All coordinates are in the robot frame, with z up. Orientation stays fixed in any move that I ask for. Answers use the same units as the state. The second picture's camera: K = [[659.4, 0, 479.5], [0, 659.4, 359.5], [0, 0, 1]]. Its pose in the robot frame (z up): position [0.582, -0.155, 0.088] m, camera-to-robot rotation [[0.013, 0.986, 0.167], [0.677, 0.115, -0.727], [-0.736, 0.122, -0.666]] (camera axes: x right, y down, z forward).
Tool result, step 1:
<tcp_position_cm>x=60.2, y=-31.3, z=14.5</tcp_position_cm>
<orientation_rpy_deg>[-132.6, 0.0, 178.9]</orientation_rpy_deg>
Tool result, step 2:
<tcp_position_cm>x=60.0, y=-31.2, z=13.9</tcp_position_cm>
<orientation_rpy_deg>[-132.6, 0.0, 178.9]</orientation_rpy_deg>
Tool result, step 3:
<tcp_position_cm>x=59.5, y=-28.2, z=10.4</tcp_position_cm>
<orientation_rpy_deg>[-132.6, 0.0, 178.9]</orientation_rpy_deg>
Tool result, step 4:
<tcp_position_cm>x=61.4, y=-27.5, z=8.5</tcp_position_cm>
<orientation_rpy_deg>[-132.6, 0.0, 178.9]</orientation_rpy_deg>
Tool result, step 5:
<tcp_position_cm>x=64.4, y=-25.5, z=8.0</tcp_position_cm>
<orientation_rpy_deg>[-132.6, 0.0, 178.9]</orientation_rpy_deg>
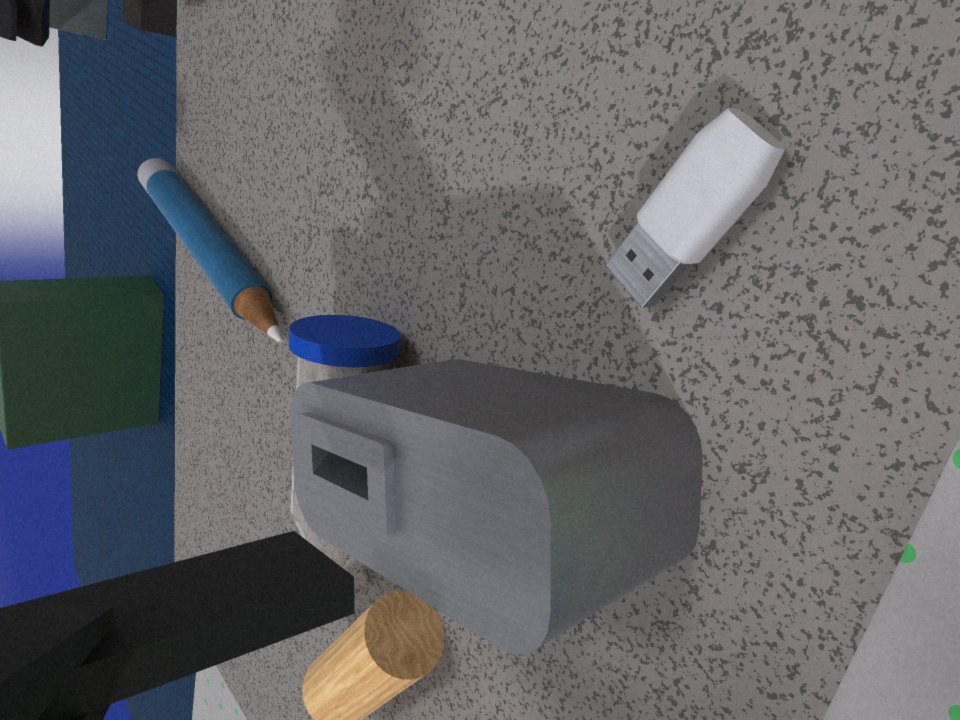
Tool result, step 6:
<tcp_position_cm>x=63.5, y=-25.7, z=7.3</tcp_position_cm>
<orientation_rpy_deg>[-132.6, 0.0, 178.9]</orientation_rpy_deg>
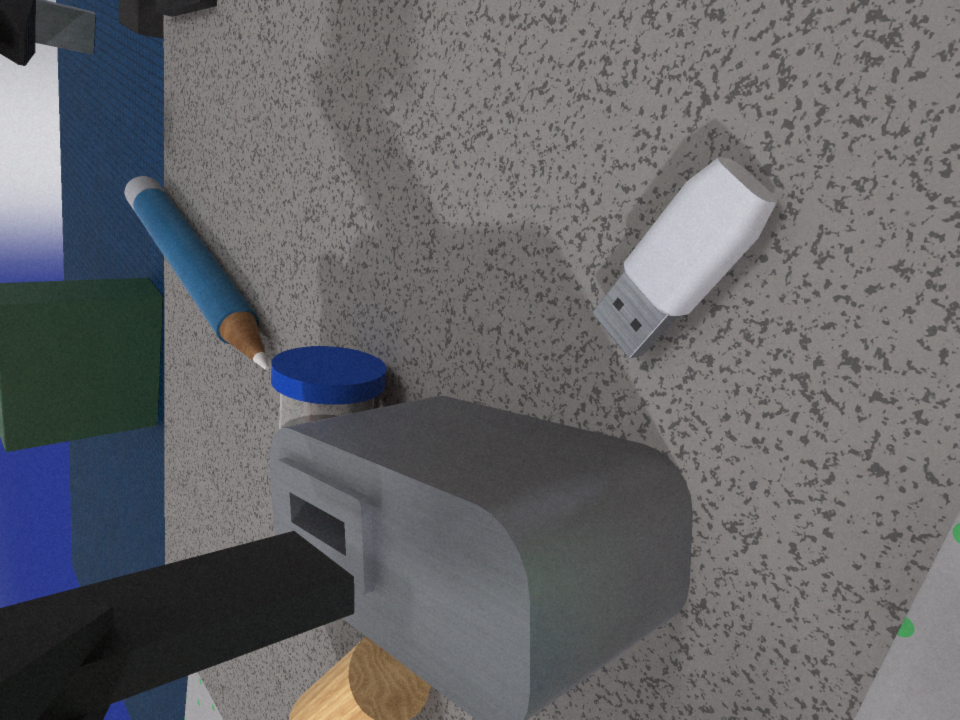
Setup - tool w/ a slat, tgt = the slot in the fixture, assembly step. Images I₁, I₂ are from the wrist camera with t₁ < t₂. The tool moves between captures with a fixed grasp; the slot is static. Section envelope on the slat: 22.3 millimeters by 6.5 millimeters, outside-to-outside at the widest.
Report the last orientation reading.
[-132.6, 0.0, 178.9]

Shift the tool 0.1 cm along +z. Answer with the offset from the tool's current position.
x=0.0, y=0.0, z=0.1

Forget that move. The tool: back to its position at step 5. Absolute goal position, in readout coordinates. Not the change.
x=64.4, y=-25.5, z=8.0
